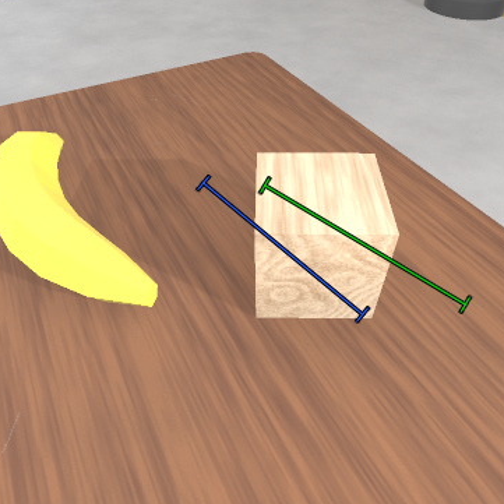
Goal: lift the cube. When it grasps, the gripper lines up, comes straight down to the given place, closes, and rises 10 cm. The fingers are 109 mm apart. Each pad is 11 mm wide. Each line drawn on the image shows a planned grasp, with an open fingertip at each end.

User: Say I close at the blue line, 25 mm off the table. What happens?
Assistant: It slips out as the fingers close.
